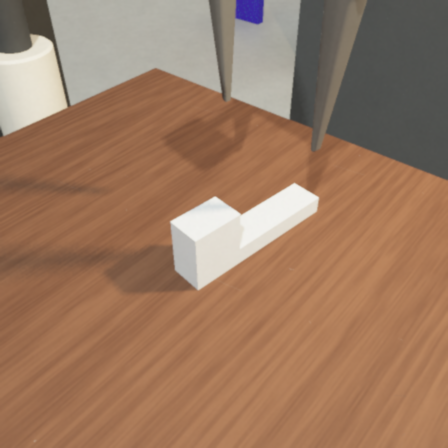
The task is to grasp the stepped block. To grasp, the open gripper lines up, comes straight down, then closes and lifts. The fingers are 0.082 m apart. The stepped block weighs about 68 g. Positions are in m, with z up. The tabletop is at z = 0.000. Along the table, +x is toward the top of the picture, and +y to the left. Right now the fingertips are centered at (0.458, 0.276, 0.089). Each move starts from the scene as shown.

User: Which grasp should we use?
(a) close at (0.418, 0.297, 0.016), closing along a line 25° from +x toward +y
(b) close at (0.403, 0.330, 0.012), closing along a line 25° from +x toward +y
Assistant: (b)

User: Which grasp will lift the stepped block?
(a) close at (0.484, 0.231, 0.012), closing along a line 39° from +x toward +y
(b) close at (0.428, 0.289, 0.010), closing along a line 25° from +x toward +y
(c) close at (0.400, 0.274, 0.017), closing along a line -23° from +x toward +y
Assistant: (b)

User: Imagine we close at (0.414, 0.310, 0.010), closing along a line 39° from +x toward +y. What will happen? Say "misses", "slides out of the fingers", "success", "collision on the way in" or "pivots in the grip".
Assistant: success

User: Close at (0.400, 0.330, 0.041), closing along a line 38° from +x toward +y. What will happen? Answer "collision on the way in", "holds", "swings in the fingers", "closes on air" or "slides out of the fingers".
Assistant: holds

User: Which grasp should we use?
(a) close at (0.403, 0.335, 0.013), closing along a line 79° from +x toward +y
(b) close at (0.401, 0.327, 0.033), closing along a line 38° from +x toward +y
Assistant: (b)
